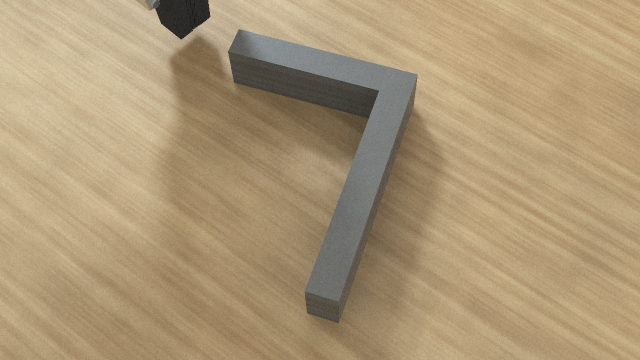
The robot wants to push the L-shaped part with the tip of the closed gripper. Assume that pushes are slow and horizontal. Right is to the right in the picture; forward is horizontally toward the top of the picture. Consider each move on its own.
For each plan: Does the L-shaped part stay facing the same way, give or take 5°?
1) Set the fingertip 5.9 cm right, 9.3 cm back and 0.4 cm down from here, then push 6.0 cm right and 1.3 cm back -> No
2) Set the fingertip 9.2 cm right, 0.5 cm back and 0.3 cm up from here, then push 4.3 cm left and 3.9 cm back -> No
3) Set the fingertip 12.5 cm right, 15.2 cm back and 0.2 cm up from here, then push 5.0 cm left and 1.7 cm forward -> No
